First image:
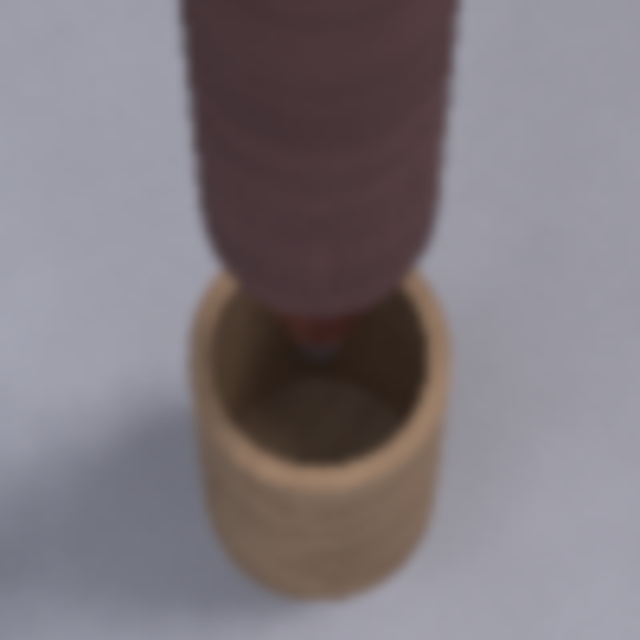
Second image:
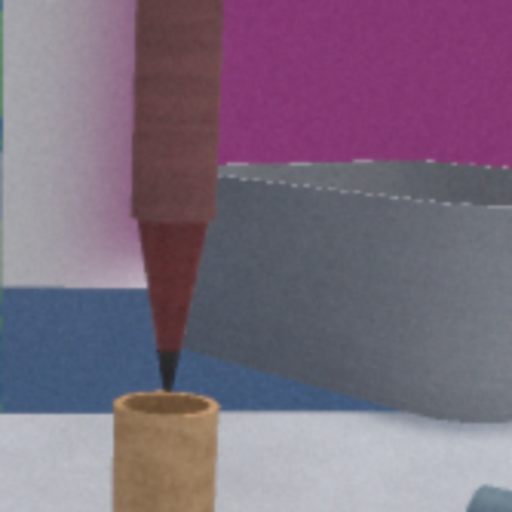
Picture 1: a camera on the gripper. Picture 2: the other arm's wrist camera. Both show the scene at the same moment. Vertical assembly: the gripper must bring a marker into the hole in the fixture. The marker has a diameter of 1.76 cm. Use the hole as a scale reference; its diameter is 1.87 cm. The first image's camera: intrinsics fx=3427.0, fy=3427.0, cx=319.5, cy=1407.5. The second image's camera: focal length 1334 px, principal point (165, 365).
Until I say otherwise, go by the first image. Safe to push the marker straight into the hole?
Yes. It's lined up and straight, so slide it straight in.
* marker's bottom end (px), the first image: (318, 350)
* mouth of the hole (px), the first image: (319, 358)
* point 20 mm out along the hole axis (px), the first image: (319, 281)
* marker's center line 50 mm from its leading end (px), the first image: (319, 129)
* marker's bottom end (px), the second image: (167, 391)
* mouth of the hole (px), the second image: (166, 404)
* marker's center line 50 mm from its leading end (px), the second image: (175, 153)
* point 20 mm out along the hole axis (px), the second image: (169, 311)
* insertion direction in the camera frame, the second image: [-0.03, 0.98, 0.22]
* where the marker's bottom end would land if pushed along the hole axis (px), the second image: (167, 404)
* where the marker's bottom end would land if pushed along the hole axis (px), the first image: (318, 360)

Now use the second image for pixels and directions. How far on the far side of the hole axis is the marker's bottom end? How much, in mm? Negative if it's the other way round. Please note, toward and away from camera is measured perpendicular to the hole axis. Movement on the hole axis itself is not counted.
-0.2

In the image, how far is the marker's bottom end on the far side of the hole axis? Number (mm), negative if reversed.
-0.2
